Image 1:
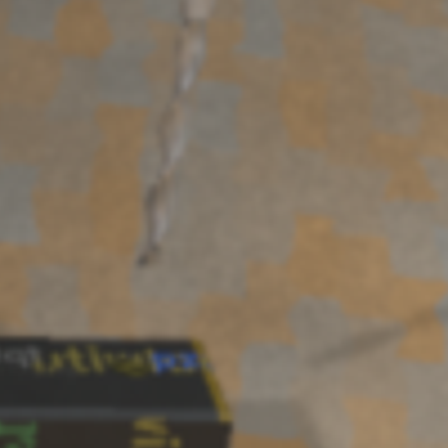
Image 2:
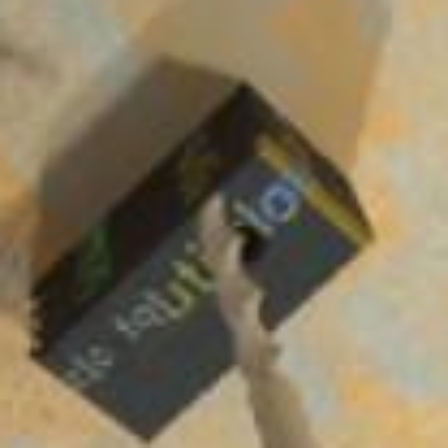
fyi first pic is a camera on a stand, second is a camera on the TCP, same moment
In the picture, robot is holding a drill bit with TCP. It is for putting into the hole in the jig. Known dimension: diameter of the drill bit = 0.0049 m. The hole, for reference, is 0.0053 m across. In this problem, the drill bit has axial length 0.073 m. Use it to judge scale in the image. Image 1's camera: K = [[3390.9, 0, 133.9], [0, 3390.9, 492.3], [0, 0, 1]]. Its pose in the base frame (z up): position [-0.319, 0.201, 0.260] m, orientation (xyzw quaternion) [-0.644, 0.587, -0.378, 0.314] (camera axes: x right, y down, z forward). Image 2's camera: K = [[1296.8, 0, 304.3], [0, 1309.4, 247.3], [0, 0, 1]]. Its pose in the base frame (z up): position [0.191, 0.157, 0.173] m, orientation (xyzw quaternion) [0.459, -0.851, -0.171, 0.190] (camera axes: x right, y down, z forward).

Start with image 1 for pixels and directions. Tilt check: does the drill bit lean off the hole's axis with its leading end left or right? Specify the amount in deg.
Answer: 2° left

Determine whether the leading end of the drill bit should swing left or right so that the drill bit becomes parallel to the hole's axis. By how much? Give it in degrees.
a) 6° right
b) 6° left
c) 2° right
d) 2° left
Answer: c

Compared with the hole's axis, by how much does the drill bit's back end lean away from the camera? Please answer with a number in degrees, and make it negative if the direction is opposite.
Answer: -1

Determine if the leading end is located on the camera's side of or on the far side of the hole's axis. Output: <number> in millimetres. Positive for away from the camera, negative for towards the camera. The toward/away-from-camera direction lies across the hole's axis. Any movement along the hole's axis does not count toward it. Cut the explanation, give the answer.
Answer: 12.1

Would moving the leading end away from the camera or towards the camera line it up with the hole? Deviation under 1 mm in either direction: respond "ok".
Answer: Towards
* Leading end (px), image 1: [150, 262]
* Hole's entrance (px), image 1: [130, 365]
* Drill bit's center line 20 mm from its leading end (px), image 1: [172, 141]
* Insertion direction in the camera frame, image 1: [-0.12, 0.85, 0.52]
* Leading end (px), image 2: [210, 209]
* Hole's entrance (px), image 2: [243, 245]
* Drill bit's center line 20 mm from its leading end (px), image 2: [238, 290]
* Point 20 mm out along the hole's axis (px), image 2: [264, 322]
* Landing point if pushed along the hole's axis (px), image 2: [202, 172]
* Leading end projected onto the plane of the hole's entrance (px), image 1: [141, 327]
